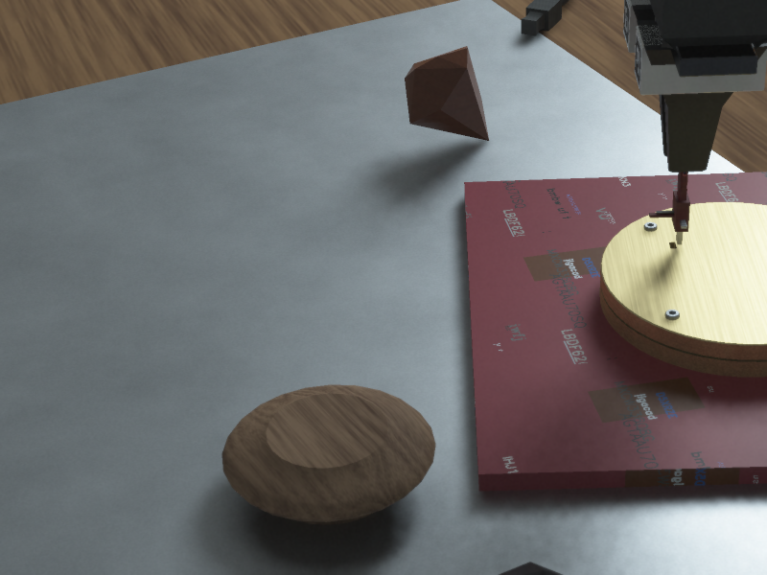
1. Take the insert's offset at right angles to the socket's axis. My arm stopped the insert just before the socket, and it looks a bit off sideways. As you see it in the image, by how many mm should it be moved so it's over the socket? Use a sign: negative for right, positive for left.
+2 mm
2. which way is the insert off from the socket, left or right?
right
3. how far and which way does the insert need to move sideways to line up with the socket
2 mm left
